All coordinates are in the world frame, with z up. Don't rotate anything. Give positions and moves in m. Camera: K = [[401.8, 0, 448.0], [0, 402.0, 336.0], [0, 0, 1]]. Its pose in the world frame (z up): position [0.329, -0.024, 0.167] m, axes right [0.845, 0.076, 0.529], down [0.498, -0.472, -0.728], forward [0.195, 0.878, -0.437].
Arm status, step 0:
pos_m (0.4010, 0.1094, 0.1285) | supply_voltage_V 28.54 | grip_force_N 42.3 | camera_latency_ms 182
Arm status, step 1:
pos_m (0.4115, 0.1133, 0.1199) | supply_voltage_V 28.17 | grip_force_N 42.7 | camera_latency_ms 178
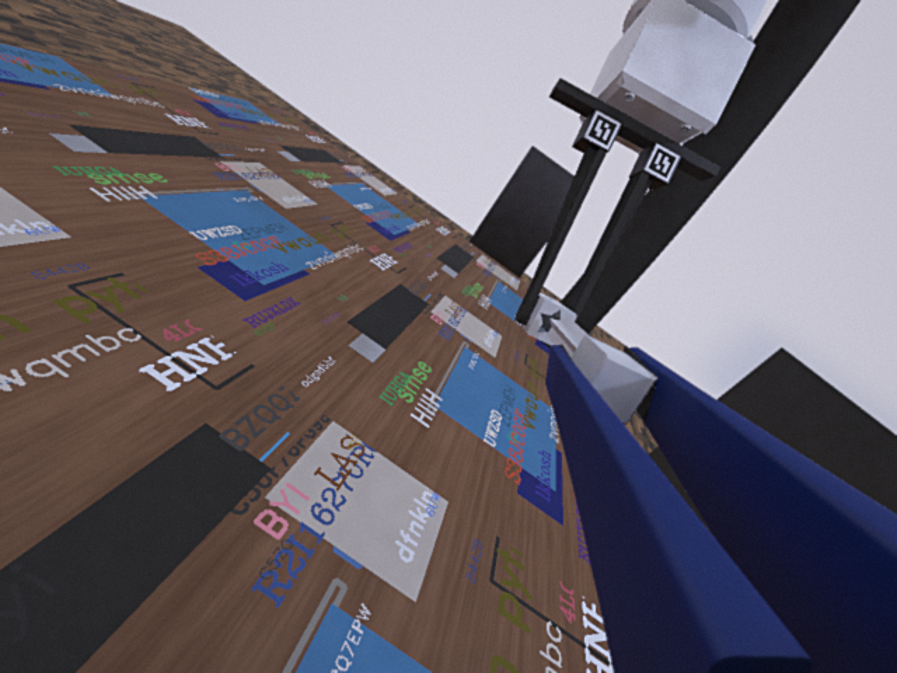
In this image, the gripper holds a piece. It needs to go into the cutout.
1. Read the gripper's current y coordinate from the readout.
0.1133 m
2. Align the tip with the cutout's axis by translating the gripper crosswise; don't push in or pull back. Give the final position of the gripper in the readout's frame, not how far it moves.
(0.4099, 0.1131, 0.1188)
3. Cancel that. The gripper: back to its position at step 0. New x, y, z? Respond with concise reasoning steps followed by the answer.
Now at (0.4115, 0.1133, 0.1199)
Move by (-0.0105, -0.0039, 0.0086)
x: 0.4115 - 0.0105 = 0.4010
y: 0.1133 - 0.0039 = 0.1094
z: 0.1199 + 0.0086 = 0.1285
Answer: (0.4010, 0.1094, 0.1285)
